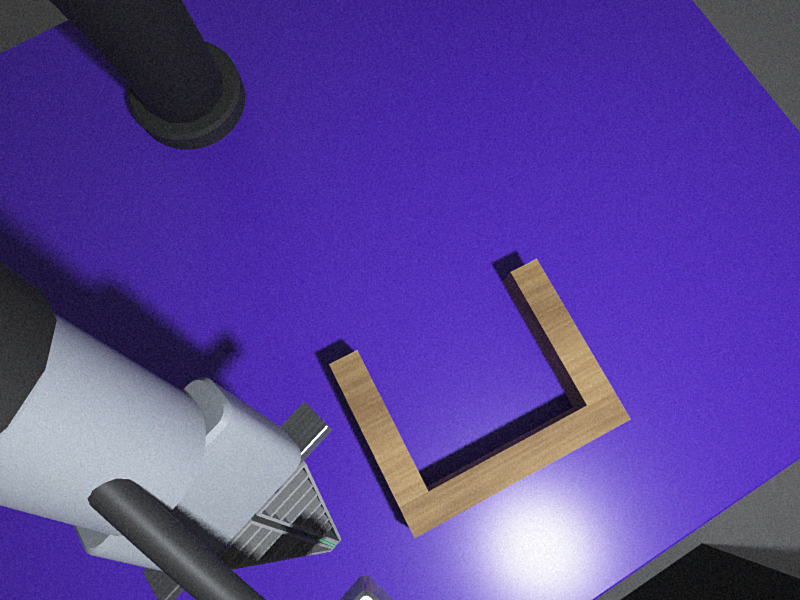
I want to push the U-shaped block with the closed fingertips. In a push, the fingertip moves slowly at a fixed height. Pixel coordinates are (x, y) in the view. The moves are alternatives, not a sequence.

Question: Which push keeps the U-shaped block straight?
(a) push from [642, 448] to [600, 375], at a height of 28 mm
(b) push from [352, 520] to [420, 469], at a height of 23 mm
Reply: (b)

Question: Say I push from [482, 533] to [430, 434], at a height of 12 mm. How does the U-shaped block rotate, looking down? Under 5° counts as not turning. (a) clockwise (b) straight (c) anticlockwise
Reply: a

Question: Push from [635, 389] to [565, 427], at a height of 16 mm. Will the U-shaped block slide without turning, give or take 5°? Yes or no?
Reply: No

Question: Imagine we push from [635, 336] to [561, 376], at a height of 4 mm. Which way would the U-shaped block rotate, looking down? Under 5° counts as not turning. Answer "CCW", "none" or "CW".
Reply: none

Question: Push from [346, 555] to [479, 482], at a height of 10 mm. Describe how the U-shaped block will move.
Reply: It slides, and turns counterclockwise by about 10° (seen from above).

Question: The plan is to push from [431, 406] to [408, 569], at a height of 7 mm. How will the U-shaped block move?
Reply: It slides, and turns counterclockwise by about 35° (seen from above).

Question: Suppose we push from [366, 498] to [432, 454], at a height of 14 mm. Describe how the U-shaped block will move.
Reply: It slides along with almost no turn.
